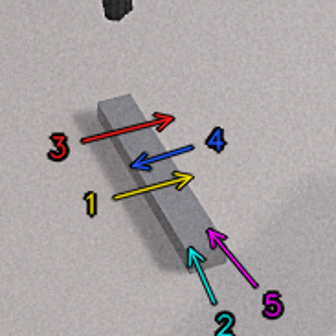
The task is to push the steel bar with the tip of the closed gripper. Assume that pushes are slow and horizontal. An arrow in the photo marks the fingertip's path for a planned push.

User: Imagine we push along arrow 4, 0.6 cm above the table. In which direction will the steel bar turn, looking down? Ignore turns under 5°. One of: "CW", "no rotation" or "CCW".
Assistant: CCW
